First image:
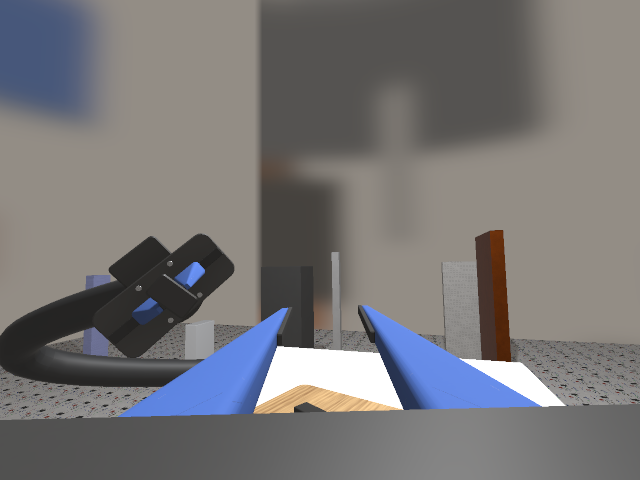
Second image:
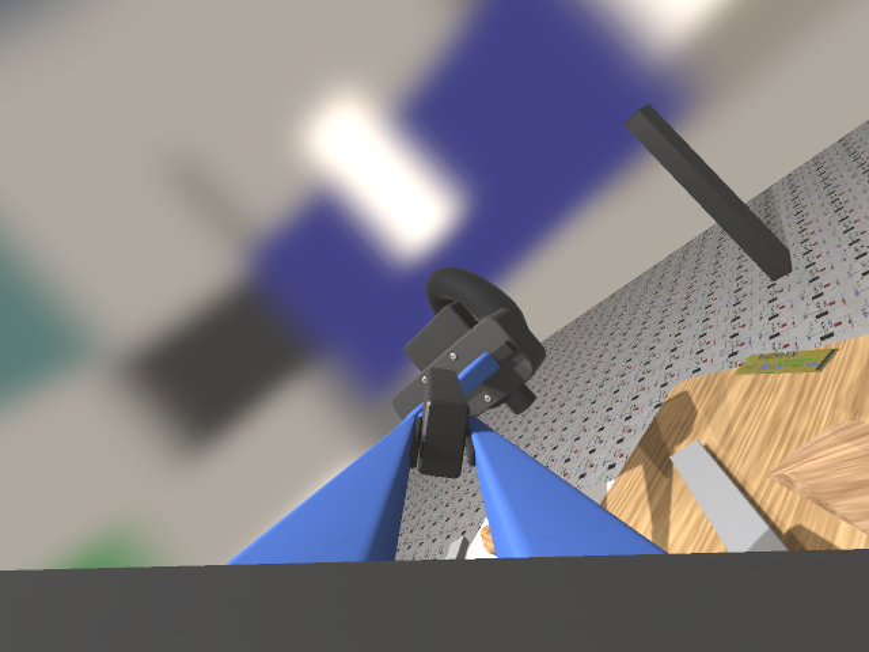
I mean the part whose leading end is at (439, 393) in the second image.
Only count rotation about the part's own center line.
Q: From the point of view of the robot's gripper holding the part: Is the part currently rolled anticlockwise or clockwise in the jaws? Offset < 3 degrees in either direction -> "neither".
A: Clockwise
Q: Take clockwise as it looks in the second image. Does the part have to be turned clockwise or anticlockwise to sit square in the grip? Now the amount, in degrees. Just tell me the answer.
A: Anticlockwise, 9 degrees
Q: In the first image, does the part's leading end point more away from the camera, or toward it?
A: Toward
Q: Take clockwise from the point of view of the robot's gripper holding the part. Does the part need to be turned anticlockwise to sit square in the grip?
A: Yes
